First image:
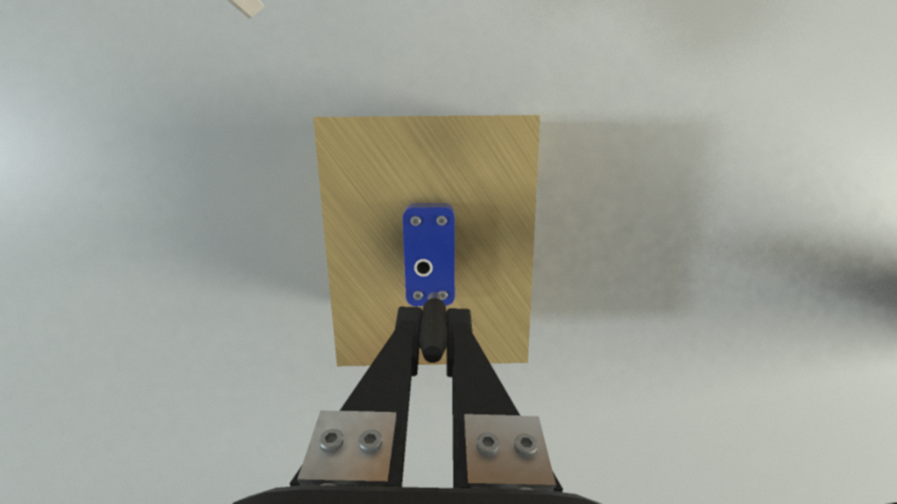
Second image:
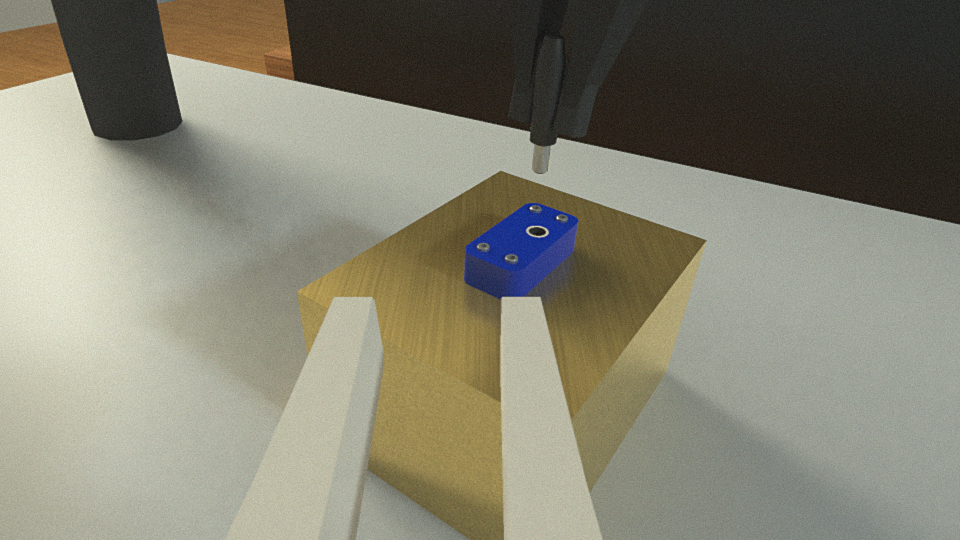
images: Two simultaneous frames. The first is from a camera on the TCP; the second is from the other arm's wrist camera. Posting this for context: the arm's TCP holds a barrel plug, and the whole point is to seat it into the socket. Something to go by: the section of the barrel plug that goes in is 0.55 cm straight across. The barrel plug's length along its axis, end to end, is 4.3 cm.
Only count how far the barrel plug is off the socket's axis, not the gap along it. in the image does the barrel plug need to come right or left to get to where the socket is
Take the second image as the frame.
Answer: right
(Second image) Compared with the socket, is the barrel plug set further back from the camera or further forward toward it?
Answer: Further back
